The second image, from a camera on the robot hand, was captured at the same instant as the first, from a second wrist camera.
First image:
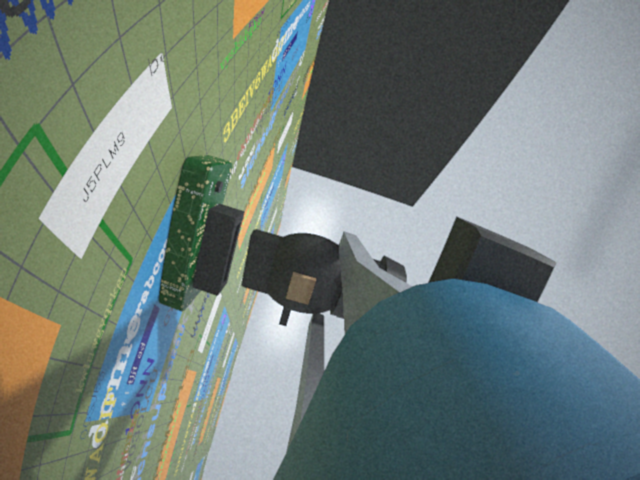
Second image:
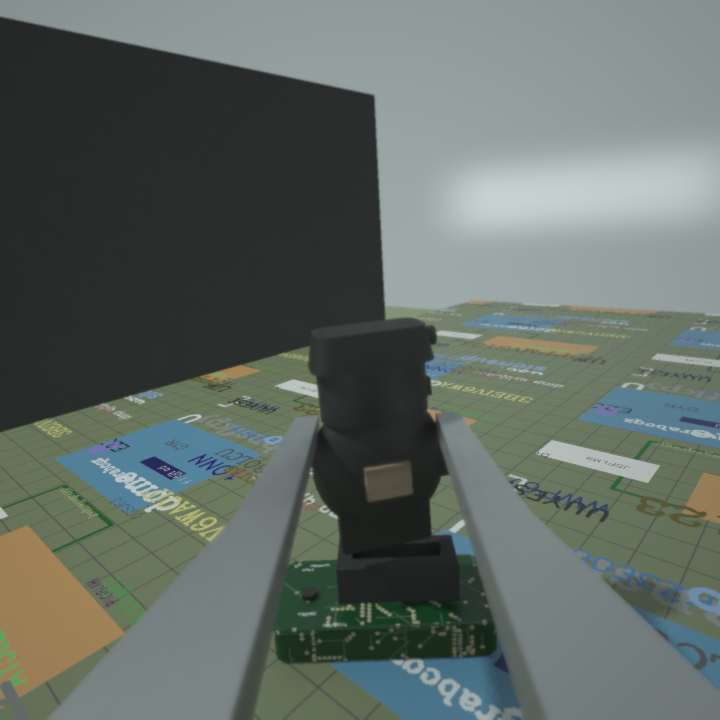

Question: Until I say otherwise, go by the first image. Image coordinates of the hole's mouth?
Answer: (231, 253)
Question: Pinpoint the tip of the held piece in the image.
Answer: (246, 258)
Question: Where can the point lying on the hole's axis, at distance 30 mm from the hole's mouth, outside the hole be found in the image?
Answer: (296, 274)
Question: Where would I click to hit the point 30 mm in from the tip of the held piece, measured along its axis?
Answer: (316, 278)
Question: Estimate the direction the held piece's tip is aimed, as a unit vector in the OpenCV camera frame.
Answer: [-0.96, -0.27, -0.06]
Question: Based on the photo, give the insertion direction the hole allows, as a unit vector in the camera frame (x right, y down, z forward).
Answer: [-0.95, -0.30, -0.06]
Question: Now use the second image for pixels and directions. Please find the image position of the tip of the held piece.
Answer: (386, 541)
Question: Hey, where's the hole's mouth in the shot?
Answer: (396, 550)
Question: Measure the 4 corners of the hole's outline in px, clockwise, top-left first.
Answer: (351, 545), (439, 542), (442, 555), (351, 559)
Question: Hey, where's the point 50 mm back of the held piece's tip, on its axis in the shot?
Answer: (371, 377)
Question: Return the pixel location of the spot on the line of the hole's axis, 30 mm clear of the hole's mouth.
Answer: (391, 461)
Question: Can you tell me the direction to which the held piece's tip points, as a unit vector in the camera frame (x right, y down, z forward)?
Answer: [0.09, 0.96, 0.25]
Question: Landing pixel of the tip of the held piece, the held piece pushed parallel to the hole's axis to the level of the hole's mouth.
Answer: (387, 565)
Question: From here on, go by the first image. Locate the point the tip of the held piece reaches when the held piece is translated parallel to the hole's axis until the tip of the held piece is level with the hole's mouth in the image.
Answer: (228, 252)
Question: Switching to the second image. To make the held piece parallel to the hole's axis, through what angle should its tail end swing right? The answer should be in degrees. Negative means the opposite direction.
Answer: 2
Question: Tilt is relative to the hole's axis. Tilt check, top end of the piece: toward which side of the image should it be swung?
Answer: Right
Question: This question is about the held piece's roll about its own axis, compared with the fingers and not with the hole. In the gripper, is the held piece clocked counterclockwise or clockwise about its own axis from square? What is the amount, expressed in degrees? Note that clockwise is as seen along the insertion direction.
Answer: Counterclockwise, 13°
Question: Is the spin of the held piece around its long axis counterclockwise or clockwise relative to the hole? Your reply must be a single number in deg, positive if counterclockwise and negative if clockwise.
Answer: 13
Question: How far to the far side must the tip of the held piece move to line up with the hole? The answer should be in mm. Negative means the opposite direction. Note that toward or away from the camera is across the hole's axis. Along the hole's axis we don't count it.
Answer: 7.2
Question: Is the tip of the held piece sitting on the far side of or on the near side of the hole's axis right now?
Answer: Near side
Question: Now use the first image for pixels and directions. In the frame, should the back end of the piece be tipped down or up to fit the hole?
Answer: down
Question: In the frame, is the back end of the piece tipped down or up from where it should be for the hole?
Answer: up
